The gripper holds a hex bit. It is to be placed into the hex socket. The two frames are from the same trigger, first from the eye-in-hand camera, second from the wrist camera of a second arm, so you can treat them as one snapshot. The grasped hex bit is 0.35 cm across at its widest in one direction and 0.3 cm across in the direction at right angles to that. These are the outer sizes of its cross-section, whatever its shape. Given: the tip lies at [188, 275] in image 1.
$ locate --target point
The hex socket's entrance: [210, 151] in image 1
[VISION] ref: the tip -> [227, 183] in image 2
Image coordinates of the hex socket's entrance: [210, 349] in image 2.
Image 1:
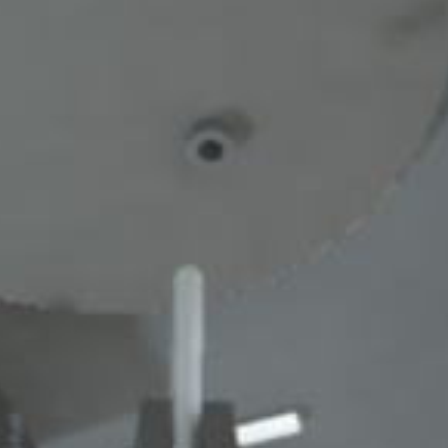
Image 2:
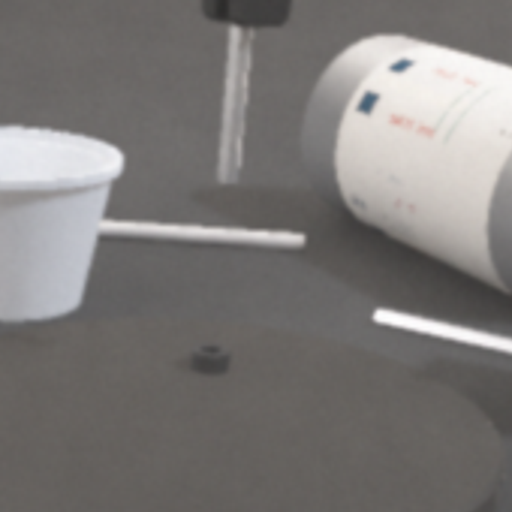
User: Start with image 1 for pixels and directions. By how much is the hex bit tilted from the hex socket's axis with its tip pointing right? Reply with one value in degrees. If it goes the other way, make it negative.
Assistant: +1.4

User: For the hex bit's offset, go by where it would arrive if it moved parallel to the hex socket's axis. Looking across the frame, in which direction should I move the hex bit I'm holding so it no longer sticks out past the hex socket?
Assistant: To the right.

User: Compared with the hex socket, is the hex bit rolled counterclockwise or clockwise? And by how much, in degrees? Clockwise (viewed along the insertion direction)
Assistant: Unclear from this view: somewhere between 45.0 degrees clockwise and 9.0 degrees clockwise. I'd look again from closer, or from another side.

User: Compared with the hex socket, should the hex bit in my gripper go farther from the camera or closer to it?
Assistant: It should go farther from the camera.
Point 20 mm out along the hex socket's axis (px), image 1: [213, 239]
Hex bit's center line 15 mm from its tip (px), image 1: [186, 359]
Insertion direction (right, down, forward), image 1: [0.00, -0.55, 0.84]
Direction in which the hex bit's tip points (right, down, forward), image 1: [0.03, -0.55, 0.84]
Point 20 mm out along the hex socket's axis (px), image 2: [219, 236]
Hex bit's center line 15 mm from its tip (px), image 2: [235, 88]
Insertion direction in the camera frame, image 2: [-0.07, 0.88, 0.47]
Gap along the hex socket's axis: 29.9 mm
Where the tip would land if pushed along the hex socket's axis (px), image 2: [214, 357]
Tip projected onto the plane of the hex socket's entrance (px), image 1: [187, 138]
